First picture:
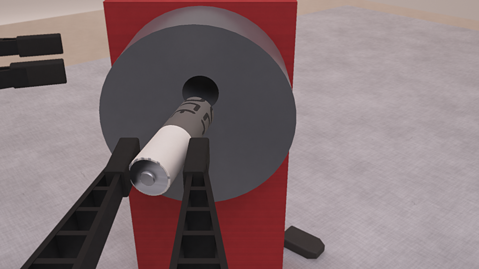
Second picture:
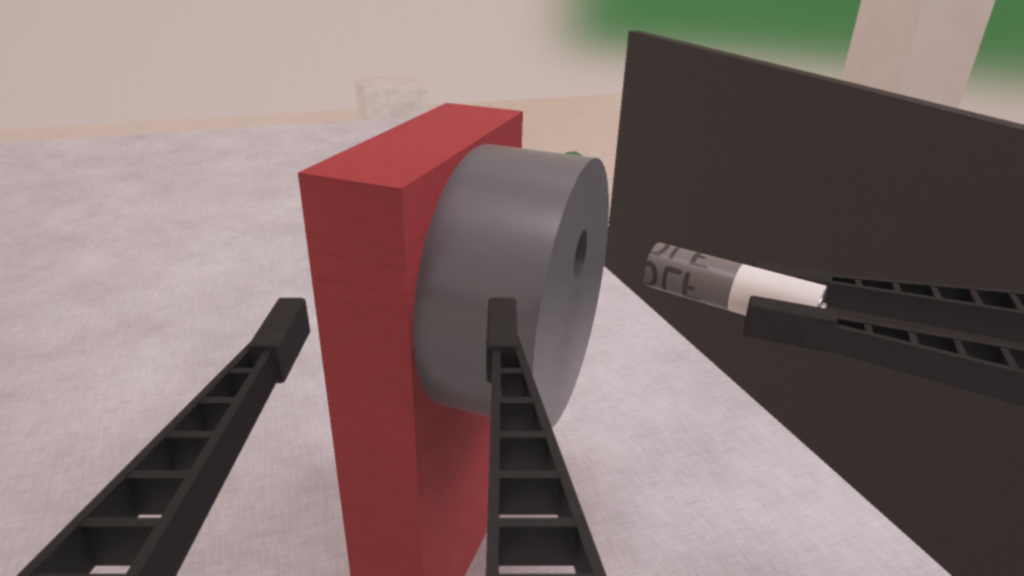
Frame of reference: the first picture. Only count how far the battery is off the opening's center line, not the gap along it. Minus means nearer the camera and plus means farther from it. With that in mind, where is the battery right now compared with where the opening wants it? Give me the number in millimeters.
-1 mm
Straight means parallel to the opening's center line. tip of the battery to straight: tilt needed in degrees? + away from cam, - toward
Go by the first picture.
+3°
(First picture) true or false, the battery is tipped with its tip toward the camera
true
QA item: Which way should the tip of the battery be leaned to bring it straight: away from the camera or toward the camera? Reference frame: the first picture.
The tip should be leaned 3° away from the camera.
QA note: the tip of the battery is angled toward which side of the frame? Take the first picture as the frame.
Right
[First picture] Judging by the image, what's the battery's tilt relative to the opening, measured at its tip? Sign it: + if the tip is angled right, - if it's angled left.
13°
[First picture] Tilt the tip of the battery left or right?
Left
